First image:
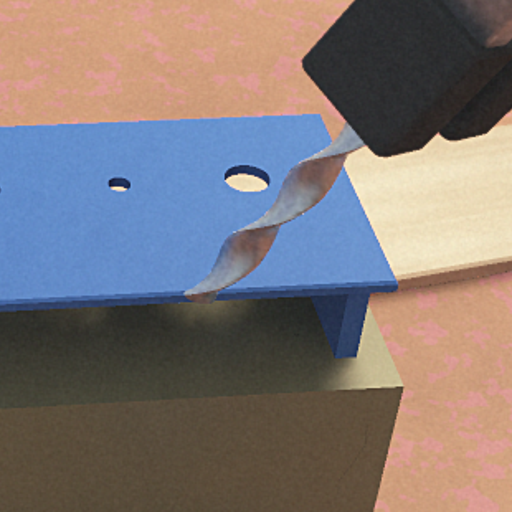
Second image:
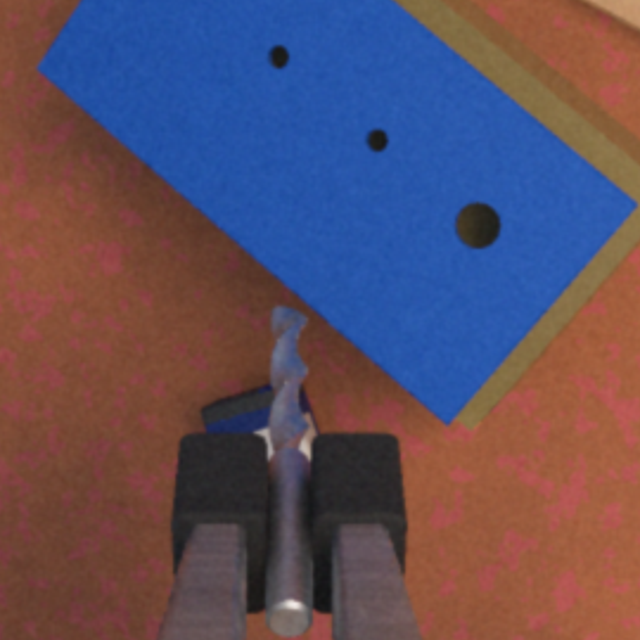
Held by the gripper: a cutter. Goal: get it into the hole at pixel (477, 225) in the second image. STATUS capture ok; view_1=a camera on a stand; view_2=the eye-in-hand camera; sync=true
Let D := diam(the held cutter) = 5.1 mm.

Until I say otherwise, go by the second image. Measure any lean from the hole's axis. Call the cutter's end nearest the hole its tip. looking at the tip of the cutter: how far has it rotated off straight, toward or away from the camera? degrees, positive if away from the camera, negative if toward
+7°

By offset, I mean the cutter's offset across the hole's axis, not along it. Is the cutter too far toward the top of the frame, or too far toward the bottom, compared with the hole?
Too far toward the bottom

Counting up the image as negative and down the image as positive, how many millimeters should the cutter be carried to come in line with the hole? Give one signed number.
-2.0 mm

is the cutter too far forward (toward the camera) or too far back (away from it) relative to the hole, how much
too far back, 29.0 mm

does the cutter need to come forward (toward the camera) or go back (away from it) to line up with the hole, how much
forward, 29.0 mm

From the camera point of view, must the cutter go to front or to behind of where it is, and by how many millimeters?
To front, 29.0 mm

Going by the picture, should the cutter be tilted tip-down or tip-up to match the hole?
tip-down
